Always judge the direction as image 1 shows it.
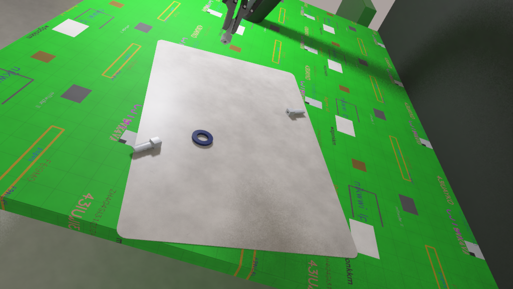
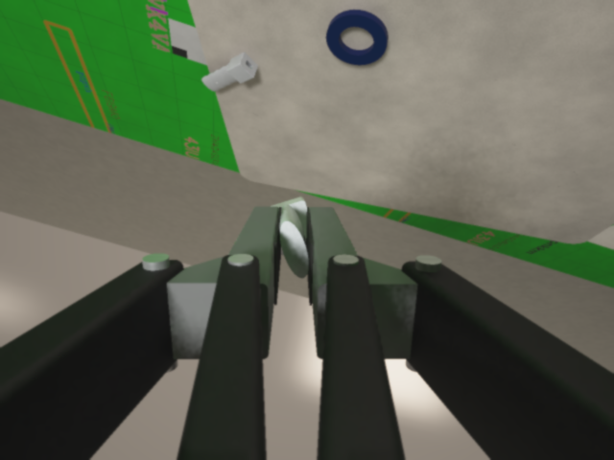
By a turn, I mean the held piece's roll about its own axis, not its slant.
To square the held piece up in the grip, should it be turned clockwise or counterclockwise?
Counterclockwise
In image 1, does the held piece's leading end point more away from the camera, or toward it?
Toward
